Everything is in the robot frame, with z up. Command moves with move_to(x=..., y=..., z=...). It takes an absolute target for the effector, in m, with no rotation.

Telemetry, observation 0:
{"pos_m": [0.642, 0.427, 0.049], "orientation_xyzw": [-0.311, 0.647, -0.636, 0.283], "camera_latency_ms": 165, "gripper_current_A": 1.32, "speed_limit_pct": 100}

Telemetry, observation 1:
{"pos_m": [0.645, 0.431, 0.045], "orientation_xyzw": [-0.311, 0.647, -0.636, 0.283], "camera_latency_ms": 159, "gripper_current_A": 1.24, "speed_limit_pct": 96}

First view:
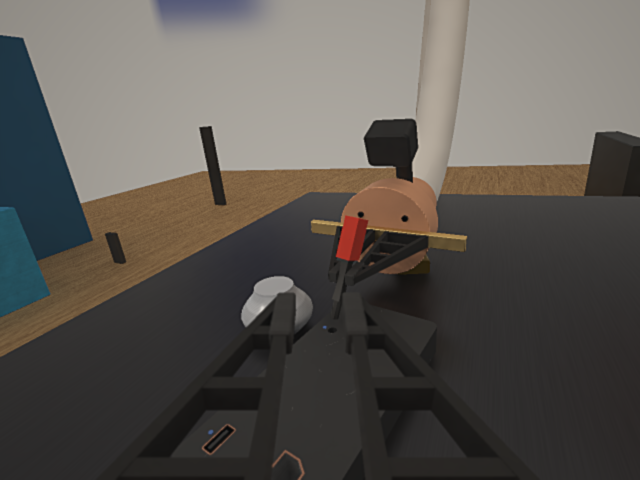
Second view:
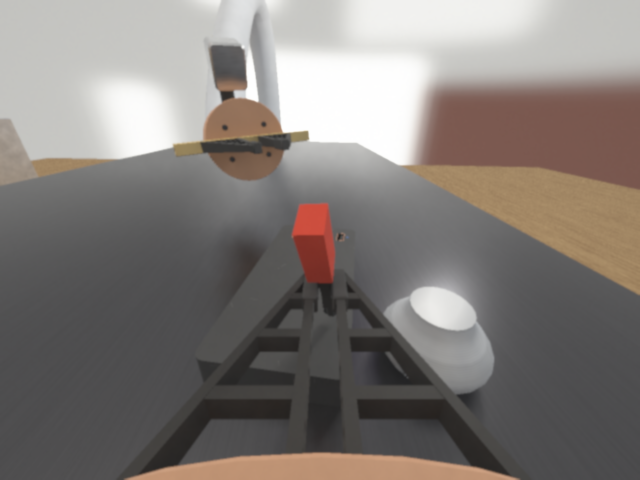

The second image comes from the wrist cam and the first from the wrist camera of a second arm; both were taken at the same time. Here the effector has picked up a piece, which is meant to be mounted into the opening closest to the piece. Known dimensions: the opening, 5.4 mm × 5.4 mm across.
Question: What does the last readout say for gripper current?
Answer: 1.24 A
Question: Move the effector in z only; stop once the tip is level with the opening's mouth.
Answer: move_to(x=0.645, y=0.431, z=0.041)
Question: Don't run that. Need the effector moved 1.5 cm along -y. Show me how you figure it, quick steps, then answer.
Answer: Now at [0.645, 0.431, 0.045]
Move by [0.000, -0.015, 0.000]
x: 0.645 + 0.000 = 0.645
y: 0.431 - 0.015 = 0.416
z: 0.045 + 0.000 = 0.045
=> move_to(x=0.645, y=0.416, z=0.045)
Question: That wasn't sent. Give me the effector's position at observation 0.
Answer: [0.642, 0.427, 0.049]
